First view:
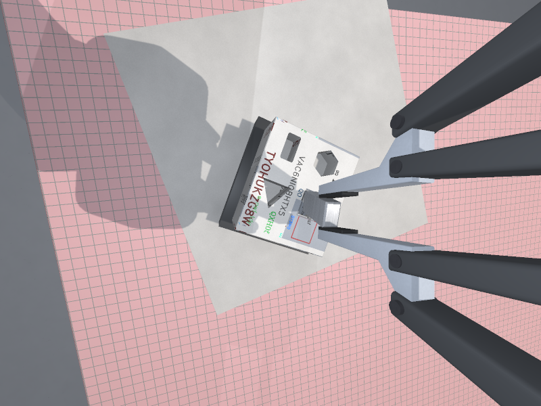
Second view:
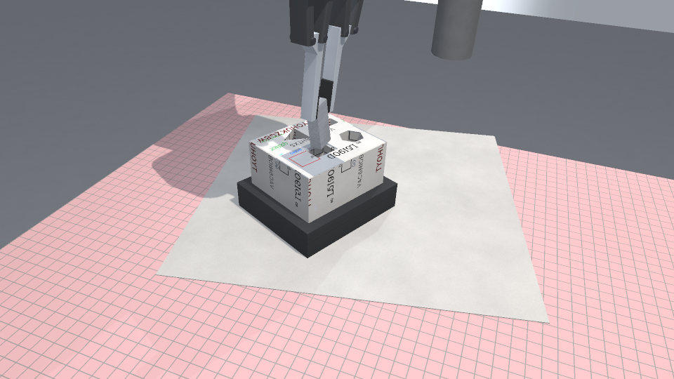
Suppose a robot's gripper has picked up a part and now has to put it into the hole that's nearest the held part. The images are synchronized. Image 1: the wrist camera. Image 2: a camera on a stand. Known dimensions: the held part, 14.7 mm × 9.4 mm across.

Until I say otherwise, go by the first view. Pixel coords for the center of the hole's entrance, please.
[310, 205]

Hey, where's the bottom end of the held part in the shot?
[309, 201]

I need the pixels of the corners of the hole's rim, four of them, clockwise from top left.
[307, 190], [322, 196], [313, 219], [298, 213]

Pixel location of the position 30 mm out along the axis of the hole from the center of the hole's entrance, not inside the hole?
[331, 210]

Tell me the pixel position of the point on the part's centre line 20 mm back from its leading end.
[320, 207]

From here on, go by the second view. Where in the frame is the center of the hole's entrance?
[321, 149]

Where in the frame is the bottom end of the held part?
[320, 144]

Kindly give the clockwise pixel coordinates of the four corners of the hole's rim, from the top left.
[306, 149], [324, 142], [335, 148], [318, 156]

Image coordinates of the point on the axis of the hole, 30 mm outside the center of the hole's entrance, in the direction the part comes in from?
[321, 113]

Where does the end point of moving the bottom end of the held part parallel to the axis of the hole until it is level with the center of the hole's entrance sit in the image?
[320, 146]

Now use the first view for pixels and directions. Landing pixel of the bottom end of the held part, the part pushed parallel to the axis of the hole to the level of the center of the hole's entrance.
[308, 200]

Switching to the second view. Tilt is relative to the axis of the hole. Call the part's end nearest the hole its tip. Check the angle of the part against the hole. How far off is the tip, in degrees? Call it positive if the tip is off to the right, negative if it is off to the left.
+6°

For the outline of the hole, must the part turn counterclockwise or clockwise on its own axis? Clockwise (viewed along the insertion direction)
Clockwise

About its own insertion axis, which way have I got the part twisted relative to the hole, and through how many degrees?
Counterclockwise, through 18 degrees.

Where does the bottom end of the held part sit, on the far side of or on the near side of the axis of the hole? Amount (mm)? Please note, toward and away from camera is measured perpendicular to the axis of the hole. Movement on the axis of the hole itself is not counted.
Far side, 4 mm

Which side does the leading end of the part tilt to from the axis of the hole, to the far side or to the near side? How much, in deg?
Far side, 5°
